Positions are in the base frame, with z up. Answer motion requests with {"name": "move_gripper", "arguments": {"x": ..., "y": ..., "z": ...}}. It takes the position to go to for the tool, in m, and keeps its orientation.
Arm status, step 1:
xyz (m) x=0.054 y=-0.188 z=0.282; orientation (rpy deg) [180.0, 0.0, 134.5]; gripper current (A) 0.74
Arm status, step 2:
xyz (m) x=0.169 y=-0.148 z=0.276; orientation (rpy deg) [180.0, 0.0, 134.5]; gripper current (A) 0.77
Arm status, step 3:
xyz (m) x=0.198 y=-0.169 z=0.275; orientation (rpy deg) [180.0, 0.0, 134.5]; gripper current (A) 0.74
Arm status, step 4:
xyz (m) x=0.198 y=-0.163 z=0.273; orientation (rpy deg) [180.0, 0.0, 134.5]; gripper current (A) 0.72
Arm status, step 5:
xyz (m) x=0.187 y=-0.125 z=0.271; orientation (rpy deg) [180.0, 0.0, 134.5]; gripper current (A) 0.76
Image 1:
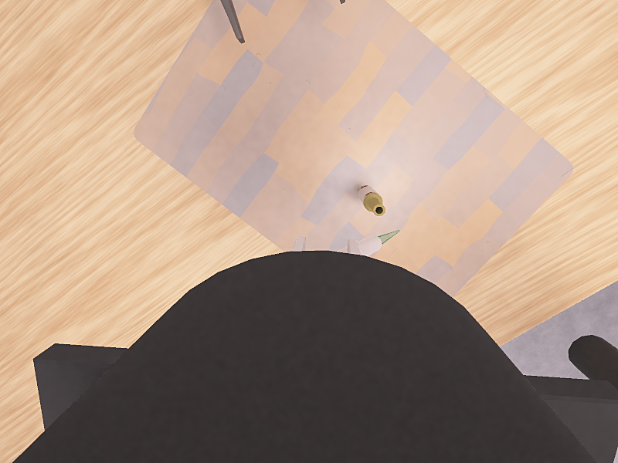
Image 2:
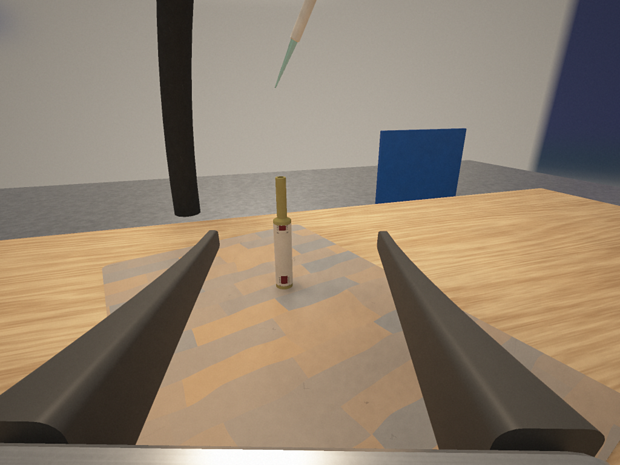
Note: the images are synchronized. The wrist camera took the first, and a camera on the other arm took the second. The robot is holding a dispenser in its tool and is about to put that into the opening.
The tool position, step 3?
x=0.198 y=-0.169 z=0.275
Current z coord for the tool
0.271
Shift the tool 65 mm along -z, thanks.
{"name": "move_gripper", "arguments": {"x": 0.187, "y": -0.125, "z": 0.206}}
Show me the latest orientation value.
[180.0, 0.0, 134.5]
